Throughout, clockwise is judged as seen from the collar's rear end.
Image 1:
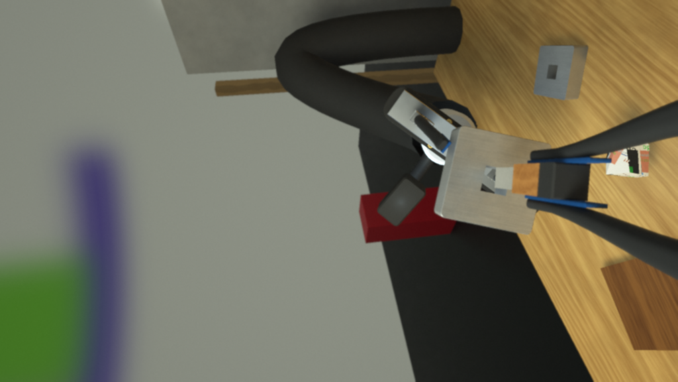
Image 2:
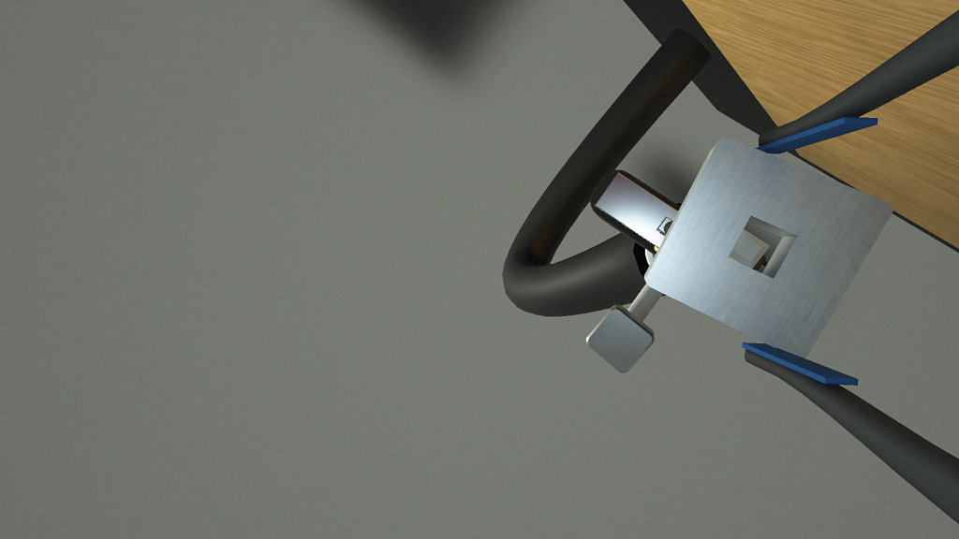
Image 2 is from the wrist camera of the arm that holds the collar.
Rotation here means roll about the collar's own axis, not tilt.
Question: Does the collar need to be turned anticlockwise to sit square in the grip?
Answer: Yes

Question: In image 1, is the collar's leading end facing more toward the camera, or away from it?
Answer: Toward

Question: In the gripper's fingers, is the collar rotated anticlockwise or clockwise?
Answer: Clockwise
